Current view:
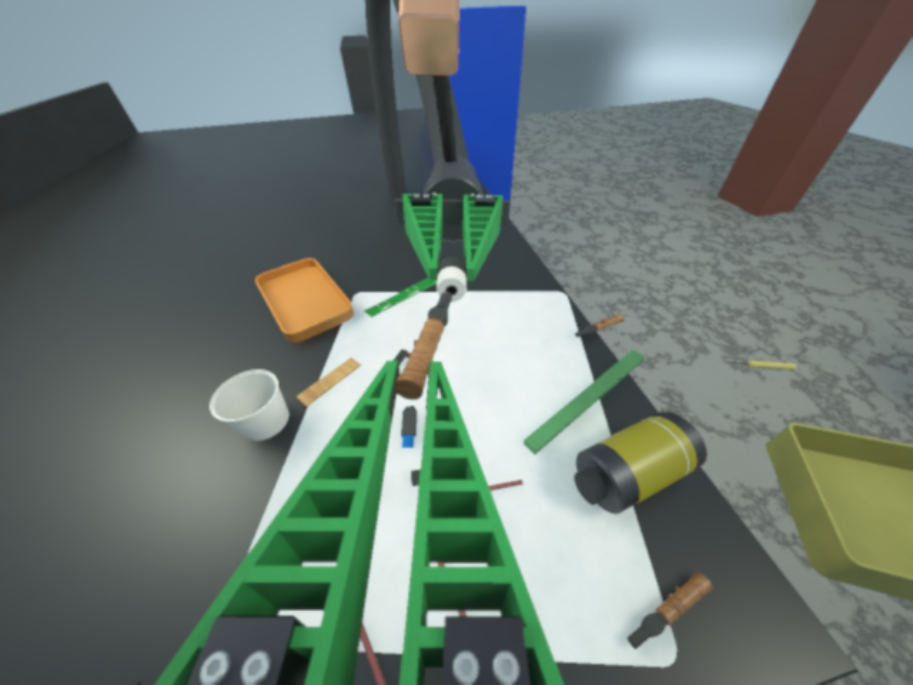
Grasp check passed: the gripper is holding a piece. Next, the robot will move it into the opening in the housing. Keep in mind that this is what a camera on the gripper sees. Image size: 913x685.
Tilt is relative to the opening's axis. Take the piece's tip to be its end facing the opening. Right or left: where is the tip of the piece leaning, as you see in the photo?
right
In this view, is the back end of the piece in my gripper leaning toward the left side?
Yes
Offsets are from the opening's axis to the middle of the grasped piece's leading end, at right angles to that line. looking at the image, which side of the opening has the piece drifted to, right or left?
left
